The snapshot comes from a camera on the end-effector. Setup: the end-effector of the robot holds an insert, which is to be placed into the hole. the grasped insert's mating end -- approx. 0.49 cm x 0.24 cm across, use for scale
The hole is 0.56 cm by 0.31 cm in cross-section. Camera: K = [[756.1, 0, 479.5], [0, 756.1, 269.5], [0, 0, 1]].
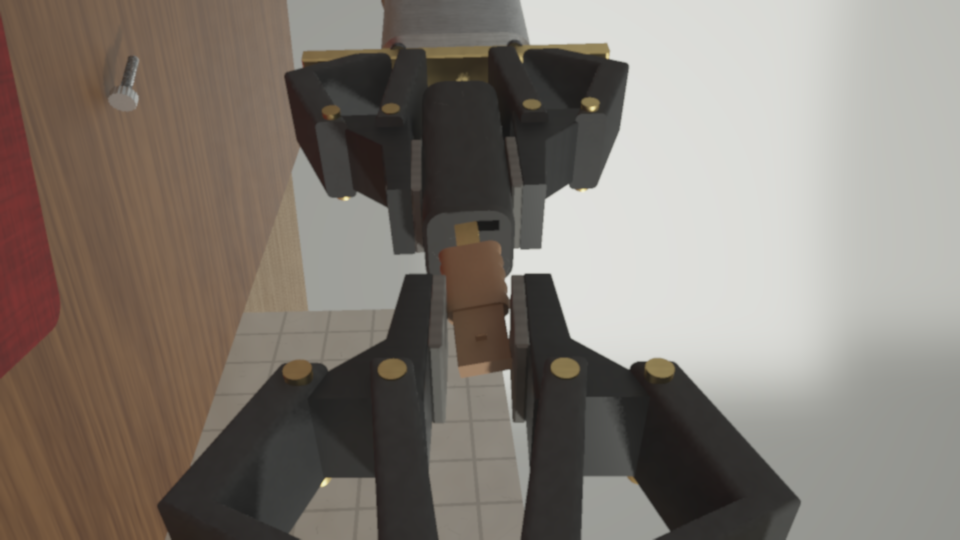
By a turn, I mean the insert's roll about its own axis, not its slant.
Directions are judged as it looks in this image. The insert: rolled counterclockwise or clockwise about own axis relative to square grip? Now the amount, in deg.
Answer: counterclockwise, 7°
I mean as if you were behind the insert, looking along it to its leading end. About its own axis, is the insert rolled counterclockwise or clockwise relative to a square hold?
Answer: counterclockwise
